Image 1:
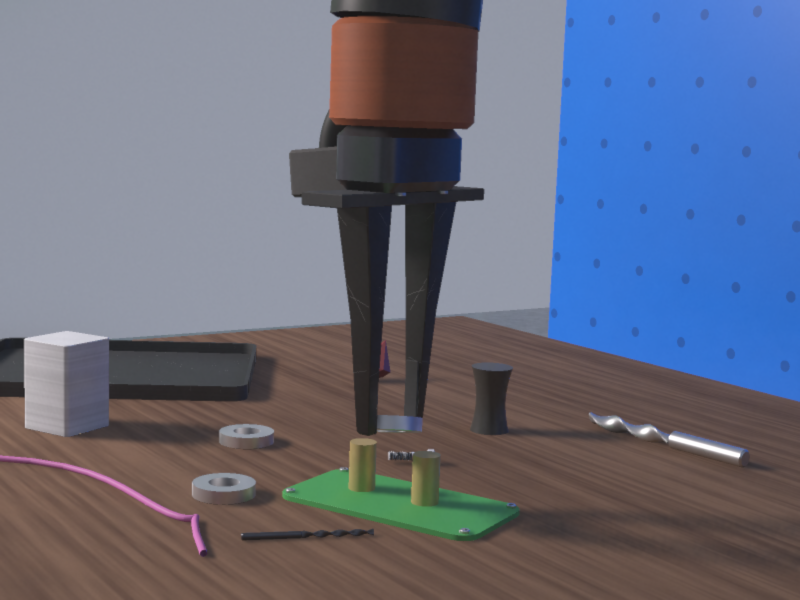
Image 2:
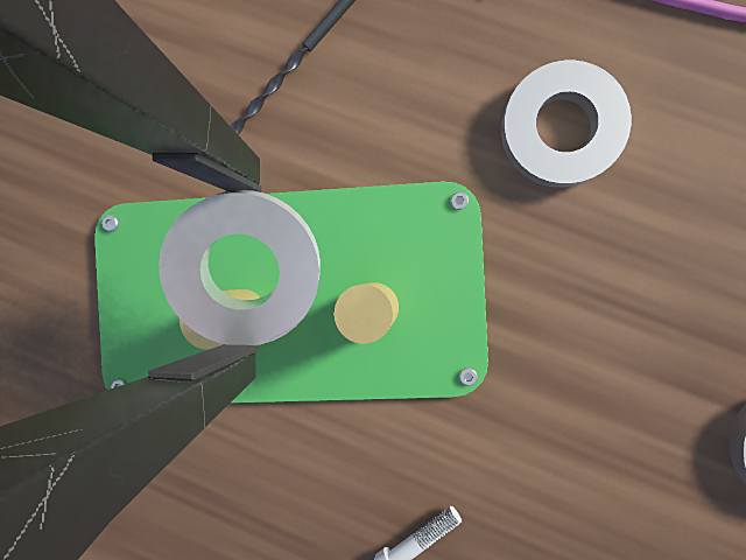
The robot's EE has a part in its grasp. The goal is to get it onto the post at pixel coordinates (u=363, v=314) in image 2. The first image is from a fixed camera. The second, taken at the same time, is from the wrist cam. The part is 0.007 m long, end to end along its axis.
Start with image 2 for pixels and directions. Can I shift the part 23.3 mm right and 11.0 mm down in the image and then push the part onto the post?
Not yet. Swing the part's tail end 10° left and 14° up in the image, pivoting on its leading end. Then make that move, and guide it straight on.
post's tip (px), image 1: (363, 441)
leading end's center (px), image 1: (389, 431)
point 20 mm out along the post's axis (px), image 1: (364, 402)
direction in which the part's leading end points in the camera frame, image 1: [-0.04, 0.99, -0.15]
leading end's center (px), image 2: (245, 264)
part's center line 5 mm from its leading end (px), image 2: (241, 270)
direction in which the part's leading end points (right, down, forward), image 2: [-0.07, -0.25, 0.96]
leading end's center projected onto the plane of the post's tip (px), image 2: (262, 265)
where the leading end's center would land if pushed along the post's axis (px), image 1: (388, 454)
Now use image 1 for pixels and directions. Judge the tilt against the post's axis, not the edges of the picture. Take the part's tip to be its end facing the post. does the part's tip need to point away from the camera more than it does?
yes
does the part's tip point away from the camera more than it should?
no
